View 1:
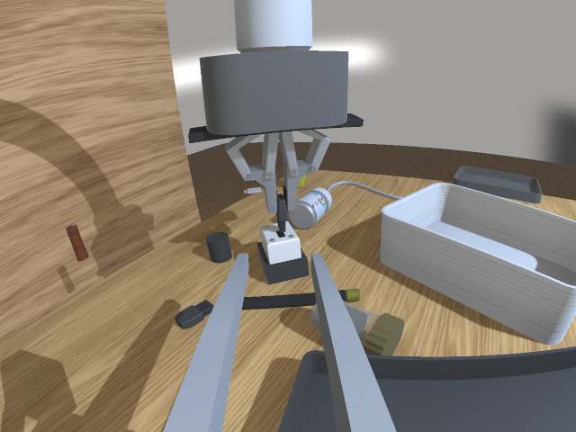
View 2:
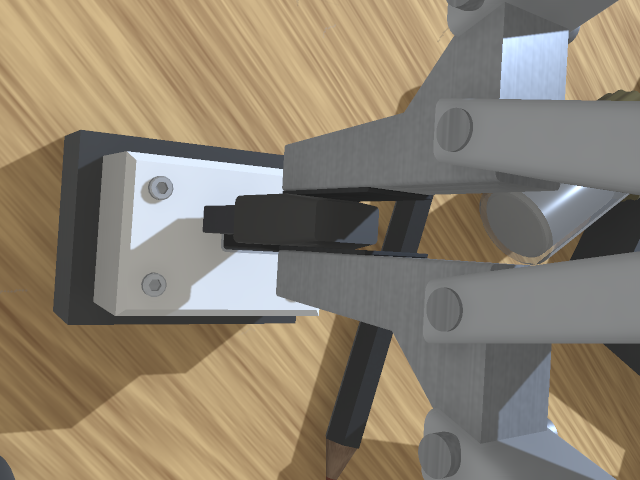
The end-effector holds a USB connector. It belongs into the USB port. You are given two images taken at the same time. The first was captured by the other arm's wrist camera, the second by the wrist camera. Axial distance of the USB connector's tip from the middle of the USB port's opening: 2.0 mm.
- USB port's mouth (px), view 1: [280, 233]

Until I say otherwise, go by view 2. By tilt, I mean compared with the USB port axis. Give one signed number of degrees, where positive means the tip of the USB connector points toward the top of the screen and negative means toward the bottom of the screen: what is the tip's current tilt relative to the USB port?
-3

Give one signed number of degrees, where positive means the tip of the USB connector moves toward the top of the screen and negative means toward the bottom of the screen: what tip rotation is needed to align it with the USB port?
3

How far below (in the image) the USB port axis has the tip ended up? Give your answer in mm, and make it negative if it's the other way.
-2.1

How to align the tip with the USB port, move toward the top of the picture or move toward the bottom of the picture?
down
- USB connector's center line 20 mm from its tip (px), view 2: [303, 222]
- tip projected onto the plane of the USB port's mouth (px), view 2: [229, 221]
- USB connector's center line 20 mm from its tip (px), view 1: [280, 208]
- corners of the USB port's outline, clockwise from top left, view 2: [225, 218], [290, 223], [288, 252], [222, 249]

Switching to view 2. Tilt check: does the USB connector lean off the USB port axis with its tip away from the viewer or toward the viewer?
toward

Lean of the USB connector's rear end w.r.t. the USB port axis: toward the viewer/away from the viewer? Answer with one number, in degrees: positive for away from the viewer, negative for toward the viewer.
9
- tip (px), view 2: [233, 221]
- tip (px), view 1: [281, 228]
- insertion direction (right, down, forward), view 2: [-0.49, -0.06, 0.87]
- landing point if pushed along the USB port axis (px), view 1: [281, 230]
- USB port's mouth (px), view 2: [257, 236]

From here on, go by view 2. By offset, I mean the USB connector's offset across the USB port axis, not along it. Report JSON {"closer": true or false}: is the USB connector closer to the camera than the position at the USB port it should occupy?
{"closer": true}

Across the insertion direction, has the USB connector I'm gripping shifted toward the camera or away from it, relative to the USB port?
It has shifted toward the camera.
